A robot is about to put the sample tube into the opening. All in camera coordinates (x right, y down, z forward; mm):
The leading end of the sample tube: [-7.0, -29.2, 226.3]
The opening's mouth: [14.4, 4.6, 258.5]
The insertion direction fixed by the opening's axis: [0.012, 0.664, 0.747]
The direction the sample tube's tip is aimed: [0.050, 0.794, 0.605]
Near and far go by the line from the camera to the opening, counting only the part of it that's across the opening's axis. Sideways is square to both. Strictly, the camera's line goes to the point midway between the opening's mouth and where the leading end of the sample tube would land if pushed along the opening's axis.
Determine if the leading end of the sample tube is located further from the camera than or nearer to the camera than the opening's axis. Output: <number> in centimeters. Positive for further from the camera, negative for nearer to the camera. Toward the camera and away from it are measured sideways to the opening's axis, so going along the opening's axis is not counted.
0.37
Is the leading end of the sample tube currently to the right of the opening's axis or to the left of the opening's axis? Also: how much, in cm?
2.08 cm left
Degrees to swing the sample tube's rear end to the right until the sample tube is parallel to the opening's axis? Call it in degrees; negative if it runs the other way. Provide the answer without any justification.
2
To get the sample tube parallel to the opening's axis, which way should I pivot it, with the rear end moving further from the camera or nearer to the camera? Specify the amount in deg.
11 degrees nearer
